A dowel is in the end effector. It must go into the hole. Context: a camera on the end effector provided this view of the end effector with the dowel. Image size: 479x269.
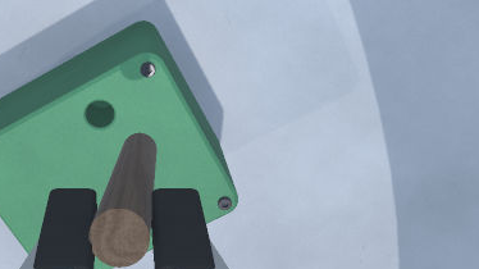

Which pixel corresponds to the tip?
(139, 149)
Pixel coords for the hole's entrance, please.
(99, 114)
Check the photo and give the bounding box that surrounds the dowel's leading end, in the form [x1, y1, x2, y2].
[122, 132, 156, 166]
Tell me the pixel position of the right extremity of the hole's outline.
(114, 115)
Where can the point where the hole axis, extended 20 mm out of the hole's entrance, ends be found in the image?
(97, 138)
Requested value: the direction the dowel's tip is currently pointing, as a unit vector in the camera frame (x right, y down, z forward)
[0.07, -0.17, 0.98]
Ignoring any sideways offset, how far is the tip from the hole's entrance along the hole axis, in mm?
35.4 mm
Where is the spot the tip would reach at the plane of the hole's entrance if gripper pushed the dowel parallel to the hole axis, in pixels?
(137, 105)
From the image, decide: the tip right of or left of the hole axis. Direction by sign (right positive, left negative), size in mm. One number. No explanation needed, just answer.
12.3
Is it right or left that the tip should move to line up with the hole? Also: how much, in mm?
12.3 mm left
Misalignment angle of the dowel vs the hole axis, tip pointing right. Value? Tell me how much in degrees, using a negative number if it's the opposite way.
4
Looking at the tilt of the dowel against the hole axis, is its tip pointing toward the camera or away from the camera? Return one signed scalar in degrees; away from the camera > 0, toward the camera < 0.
14
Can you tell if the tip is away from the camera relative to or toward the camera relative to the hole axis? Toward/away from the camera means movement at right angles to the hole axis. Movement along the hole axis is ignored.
Toward
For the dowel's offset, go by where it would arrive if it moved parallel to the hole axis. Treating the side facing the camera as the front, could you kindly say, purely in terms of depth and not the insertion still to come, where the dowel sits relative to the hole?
In front of it
